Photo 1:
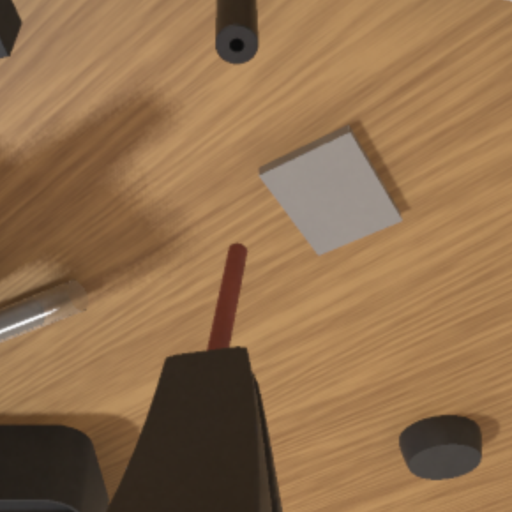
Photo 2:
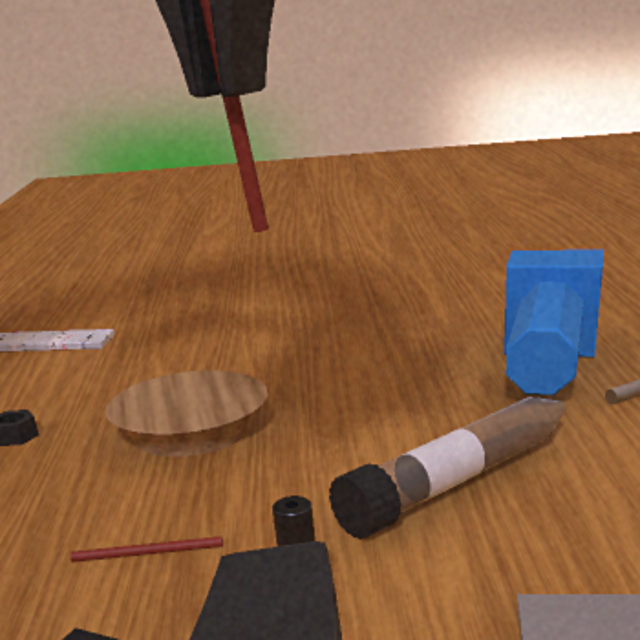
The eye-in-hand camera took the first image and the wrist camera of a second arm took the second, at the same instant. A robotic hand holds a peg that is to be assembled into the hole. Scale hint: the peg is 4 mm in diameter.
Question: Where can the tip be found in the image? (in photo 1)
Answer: (238, 250)
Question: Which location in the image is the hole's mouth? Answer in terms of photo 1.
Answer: (236, 45)
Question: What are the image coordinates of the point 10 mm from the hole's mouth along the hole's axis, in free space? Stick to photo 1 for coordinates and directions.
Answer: (236, 64)
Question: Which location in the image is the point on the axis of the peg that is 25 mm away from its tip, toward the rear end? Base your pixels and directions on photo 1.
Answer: (219, 343)
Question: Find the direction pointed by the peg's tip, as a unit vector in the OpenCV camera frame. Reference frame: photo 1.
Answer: [0.13, -0.74, 0.67]
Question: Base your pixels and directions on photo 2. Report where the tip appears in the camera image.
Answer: (261, 229)
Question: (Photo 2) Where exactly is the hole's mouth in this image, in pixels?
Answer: (291, 504)
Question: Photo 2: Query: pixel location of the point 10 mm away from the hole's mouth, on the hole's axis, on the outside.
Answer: (288, 475)
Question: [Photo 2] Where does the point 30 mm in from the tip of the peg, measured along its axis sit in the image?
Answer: (231, 100)
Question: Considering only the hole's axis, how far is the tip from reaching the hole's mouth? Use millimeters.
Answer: 80 mm
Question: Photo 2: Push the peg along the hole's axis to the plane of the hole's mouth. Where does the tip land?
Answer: (292, 504)
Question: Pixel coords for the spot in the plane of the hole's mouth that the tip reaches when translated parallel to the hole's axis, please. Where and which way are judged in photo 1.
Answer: (236, 45)
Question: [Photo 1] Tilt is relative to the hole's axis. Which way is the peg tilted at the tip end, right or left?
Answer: Right
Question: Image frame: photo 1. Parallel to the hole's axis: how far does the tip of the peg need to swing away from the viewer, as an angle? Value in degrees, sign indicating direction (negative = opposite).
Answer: -1
